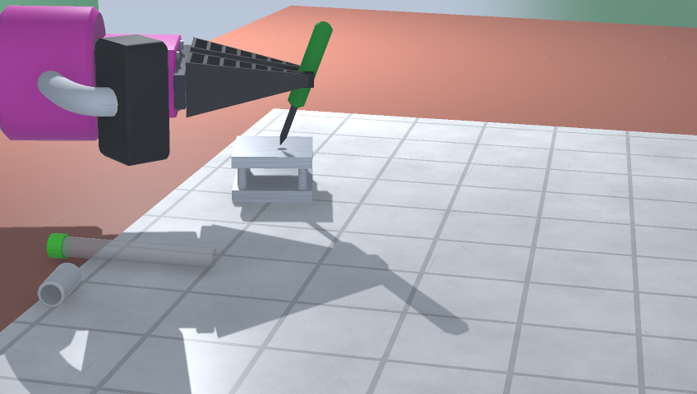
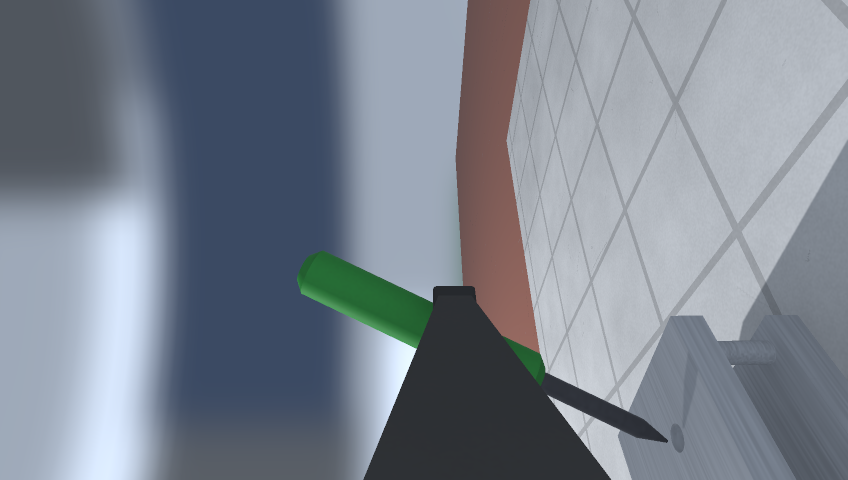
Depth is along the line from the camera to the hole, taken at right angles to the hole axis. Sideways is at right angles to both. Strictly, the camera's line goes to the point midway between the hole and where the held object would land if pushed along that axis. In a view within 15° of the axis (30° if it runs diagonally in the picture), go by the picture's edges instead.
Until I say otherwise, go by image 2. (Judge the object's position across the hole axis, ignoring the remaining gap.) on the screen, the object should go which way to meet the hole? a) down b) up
b

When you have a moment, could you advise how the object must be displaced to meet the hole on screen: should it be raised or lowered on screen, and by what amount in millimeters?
Raised, 1 mm

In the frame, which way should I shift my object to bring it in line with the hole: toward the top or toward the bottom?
top

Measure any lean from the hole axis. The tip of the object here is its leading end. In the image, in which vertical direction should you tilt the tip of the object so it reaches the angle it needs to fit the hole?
Up

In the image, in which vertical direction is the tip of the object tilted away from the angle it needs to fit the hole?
Down

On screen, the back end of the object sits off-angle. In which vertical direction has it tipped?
Up

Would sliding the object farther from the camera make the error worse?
No
